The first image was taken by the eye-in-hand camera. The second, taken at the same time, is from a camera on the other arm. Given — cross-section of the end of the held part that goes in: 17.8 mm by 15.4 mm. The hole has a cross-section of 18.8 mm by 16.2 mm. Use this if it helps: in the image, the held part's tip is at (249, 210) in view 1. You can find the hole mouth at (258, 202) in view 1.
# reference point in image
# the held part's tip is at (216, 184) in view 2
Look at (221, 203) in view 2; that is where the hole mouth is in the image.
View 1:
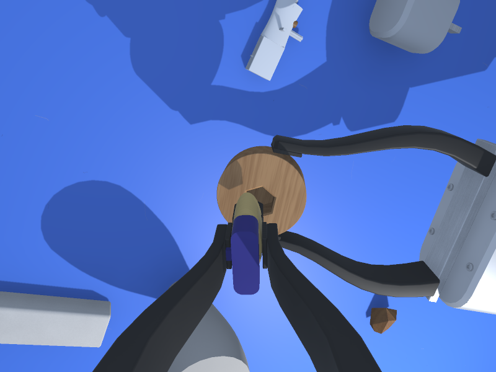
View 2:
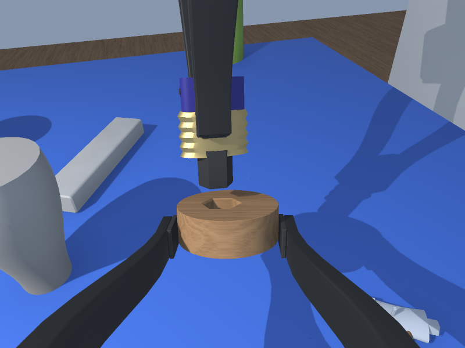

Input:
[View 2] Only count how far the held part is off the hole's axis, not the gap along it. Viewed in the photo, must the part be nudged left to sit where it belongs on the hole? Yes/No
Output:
No
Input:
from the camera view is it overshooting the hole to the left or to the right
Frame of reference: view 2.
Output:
to the left
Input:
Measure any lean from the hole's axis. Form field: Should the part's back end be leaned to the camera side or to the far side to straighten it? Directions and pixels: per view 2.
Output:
The back end should be leaned 4° to the far side.
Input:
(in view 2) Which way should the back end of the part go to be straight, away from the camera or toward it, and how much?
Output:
Away from the camera, 4 degrees.
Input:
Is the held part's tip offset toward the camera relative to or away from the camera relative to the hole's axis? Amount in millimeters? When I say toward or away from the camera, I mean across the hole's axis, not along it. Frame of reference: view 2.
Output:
Away, 4.5 mm
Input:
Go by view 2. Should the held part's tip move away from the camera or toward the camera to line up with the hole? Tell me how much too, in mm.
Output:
Toward, 4.5 mm
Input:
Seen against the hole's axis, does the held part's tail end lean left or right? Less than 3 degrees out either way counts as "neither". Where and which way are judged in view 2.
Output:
neither
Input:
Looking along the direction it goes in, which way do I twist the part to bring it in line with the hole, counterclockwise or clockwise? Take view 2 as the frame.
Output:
Twist it 13° clockwise.
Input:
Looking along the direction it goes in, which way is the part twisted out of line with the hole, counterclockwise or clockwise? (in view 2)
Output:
It's twisted 13° counterclockwise out of line.
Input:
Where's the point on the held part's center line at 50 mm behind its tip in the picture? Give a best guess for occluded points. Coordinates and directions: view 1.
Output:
(245, 260)
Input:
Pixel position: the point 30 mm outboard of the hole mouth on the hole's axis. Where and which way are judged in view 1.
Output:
(254, 224)
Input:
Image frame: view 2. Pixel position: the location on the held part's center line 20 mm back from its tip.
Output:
(214, 146)
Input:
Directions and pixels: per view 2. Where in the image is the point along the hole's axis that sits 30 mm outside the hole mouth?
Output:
(219, 144)
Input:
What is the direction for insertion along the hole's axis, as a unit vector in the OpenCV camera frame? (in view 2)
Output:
[0.02, 0.98, 0.22]
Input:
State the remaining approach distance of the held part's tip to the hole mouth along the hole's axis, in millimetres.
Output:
8.9 mm
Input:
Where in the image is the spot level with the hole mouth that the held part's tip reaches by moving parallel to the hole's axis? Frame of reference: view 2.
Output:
(216, 200)
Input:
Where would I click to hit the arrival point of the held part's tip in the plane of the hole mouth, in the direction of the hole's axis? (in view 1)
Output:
(250, 204)
